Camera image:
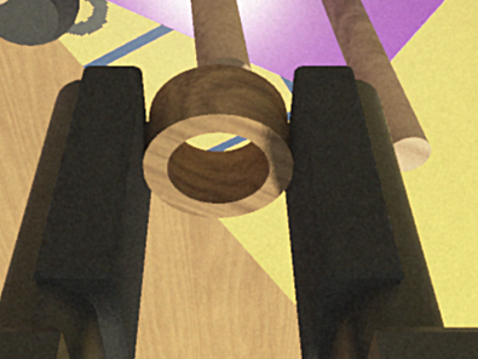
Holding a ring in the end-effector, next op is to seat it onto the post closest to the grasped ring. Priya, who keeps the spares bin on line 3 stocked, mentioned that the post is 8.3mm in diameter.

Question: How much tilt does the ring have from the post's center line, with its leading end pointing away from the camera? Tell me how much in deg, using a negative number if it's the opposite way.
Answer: 0

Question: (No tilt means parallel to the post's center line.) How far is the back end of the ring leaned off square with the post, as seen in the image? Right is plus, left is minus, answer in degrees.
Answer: -5°

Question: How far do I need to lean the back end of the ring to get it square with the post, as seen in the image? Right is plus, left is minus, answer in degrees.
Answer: 5°

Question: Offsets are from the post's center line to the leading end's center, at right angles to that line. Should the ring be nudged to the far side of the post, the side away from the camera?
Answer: Yes

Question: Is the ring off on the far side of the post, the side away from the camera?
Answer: No

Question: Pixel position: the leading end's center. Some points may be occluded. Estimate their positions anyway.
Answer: (218, 117)

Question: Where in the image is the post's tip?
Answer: (225, 79)

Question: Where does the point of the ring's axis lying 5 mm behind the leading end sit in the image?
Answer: (218, 143)

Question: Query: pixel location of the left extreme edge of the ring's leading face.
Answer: (150, 123)

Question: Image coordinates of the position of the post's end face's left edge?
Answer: (198, 83)

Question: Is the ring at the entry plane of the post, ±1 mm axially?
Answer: No

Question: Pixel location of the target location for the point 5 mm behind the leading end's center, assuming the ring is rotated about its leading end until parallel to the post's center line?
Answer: (221, 142)

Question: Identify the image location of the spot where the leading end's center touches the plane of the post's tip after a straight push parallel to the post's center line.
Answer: (211, 67)
